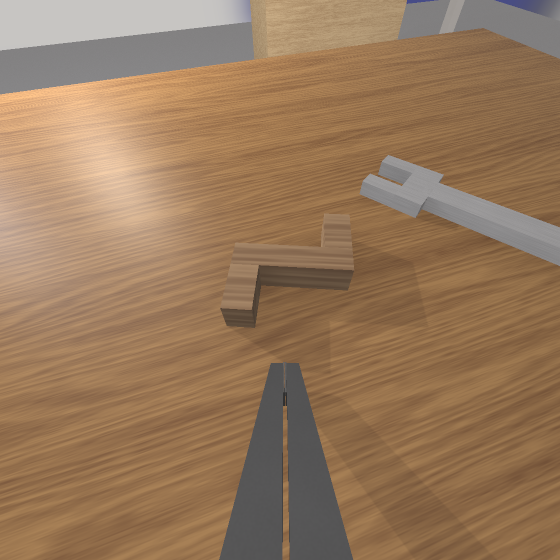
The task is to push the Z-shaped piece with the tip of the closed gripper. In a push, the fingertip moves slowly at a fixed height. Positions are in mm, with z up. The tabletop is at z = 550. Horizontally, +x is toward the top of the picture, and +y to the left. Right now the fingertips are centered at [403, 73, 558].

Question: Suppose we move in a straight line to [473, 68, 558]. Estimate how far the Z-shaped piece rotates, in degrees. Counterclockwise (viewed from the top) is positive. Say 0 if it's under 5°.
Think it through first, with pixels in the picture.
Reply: The push goes from [284, 367] to [292, 258].
In the picture, it goes mostly up.
The center of mass is at [292, 266].
The push's line passes through the center of mass.
Pushing up, through the center of mass, slides it with almost no turn.
Answer: 0

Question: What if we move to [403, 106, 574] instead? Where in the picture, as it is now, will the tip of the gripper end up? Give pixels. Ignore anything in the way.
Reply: [211, 356]

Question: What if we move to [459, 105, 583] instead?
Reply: [225, 248]

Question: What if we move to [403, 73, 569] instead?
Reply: [284, 360]

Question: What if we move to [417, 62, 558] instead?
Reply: [306, 340]
